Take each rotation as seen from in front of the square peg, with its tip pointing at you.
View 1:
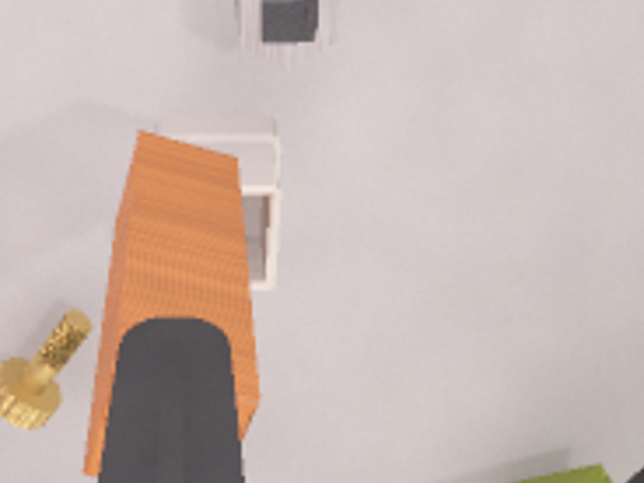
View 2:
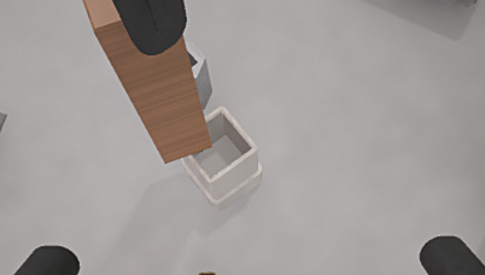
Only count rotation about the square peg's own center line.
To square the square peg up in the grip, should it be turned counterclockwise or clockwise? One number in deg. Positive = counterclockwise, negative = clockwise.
-16
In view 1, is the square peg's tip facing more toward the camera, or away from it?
Away
